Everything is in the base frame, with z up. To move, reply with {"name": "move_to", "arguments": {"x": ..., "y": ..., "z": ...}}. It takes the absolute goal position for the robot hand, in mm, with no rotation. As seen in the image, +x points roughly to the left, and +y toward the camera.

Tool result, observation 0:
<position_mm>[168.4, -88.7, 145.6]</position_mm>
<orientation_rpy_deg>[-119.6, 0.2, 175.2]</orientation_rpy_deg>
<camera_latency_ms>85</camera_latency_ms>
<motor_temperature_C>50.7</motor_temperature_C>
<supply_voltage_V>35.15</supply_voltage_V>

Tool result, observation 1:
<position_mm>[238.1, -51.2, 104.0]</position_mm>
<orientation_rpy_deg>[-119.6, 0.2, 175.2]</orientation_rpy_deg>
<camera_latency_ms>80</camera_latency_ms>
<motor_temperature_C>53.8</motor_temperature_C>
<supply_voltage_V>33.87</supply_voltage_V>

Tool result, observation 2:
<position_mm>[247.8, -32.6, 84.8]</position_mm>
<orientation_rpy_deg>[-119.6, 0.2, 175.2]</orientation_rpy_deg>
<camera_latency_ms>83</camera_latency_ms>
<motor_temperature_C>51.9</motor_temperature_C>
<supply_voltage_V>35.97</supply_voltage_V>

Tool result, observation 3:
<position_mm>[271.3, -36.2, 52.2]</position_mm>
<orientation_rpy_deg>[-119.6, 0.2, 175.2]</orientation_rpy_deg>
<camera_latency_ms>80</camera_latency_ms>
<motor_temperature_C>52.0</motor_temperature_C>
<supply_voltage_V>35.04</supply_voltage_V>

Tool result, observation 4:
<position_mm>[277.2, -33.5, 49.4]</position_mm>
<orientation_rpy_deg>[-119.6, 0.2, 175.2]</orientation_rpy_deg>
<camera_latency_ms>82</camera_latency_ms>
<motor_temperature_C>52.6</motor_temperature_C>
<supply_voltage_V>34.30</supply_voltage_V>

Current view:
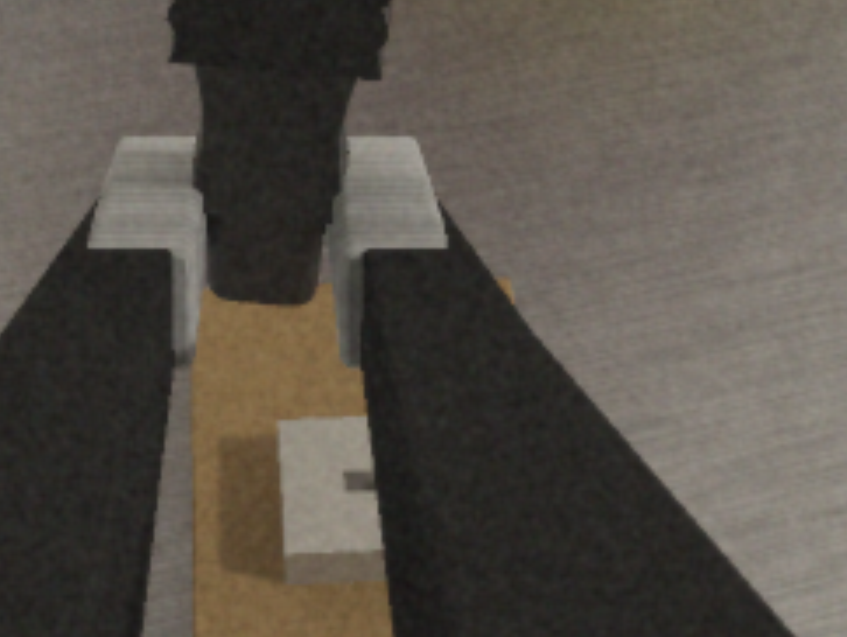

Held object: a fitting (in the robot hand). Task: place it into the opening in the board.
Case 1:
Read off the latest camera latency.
82 ms
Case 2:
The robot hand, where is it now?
[277.2, -33.5, 49.4]
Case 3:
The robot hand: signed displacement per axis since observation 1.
[39.1, 17.7, -54.6]
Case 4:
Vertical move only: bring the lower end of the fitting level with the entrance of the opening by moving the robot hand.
{"name": "move_to", "arguments": {"x": 277.2, "y": -33.5, "z": 23.8}}
